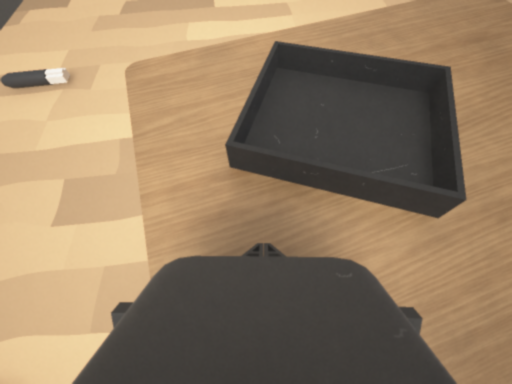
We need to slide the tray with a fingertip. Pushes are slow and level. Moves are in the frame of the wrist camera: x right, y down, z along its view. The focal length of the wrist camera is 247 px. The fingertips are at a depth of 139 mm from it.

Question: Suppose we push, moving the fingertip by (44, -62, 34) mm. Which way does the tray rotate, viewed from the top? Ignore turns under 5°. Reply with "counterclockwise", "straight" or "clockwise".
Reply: straight

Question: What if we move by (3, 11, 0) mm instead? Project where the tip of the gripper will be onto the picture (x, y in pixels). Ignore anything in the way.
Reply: (269, 266)

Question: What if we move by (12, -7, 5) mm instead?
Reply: (283, 232)

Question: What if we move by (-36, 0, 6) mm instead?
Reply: (201, 244)
